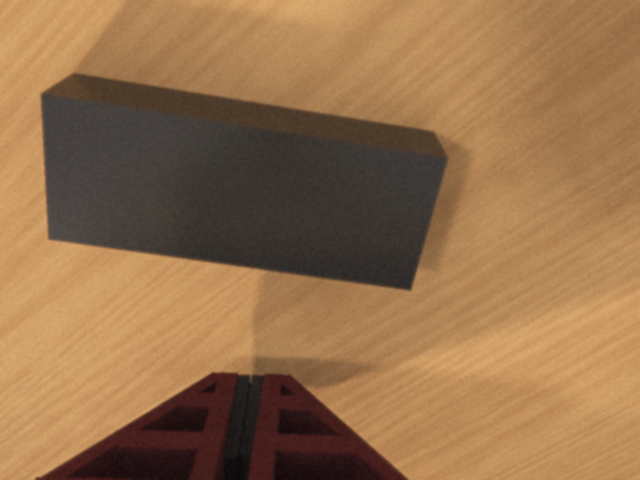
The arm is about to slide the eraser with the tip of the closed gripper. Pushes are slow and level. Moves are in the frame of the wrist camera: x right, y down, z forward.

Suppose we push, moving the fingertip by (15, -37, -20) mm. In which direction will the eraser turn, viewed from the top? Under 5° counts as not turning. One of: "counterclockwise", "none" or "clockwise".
counterclockwise
